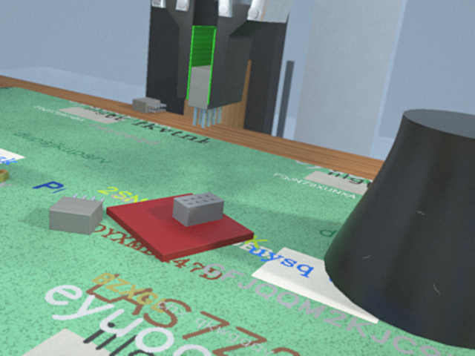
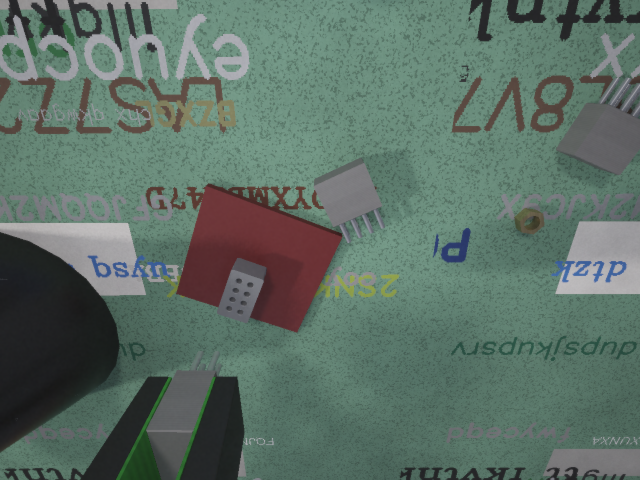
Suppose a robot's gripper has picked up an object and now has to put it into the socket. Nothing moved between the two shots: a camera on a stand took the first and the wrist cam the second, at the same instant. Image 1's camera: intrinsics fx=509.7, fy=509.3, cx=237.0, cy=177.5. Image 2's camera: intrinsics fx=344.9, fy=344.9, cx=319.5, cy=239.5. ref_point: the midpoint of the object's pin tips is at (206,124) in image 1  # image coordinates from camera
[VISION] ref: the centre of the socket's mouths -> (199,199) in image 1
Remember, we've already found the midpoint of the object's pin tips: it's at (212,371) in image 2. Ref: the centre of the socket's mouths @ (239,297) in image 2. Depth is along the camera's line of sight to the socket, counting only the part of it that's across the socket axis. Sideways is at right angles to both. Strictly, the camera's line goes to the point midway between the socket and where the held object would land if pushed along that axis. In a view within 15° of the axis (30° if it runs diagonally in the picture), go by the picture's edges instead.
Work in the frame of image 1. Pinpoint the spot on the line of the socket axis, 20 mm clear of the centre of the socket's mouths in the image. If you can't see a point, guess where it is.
(202,164)
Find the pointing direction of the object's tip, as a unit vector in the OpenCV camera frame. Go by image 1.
[-0.12, 0.93, 0.34]
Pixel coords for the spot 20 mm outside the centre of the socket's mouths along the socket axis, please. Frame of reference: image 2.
(228,327)
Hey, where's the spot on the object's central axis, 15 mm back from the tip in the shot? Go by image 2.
(196,411)
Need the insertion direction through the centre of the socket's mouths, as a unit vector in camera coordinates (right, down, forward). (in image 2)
[0.00, -0.41, 0.91]
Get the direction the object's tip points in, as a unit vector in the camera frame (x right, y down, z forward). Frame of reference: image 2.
[0.01, -0.41, 0.91]
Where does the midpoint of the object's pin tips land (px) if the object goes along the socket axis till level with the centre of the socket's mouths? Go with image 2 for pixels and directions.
(239,297)
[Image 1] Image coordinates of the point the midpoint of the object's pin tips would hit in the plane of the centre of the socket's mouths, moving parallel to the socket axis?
(199,199)
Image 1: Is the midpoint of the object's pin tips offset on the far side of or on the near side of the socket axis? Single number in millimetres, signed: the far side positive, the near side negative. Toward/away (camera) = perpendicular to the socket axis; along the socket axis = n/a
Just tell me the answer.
0.0
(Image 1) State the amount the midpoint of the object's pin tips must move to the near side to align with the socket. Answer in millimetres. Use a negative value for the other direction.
0.0
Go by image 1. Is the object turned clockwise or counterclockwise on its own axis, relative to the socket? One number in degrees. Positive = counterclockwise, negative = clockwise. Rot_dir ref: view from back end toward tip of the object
22
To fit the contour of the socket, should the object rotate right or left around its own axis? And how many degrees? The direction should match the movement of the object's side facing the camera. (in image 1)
22° left
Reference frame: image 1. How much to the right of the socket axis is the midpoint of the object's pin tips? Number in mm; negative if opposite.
0.0
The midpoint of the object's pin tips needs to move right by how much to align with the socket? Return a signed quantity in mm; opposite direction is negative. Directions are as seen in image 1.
0.0
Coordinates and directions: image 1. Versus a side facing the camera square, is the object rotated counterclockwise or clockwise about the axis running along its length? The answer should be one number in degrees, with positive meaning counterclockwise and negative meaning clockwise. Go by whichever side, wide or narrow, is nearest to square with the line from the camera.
-31
